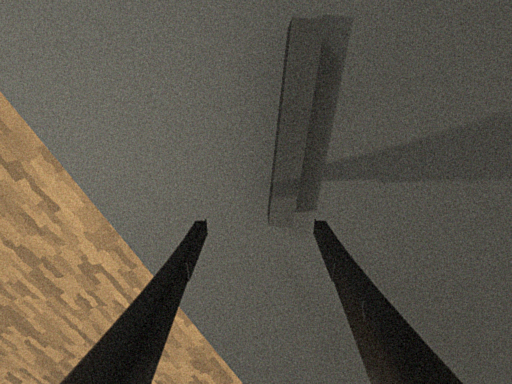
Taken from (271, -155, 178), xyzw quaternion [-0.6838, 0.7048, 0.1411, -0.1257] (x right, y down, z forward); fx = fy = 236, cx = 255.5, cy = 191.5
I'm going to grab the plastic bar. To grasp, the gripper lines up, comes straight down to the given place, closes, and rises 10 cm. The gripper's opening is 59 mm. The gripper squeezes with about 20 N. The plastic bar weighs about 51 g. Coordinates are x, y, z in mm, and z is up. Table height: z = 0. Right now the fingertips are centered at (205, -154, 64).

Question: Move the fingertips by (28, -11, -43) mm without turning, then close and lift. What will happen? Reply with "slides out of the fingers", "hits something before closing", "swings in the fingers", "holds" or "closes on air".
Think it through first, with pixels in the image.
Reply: Open fingertips: (232, 158) and (319, 157)
Their height above the table: 21 mm
Way in: clear.
The fingers overlap it by 3 mm from their tips.
Width at the pads: 19 mm
Once gripped, the pads press on it about 10° from head-on.
Weight: about 51 g
Center of mass: (290, 136), 13 mm horizontally from the middle of where it's gripped
The pads can hold that.
Answer: holds
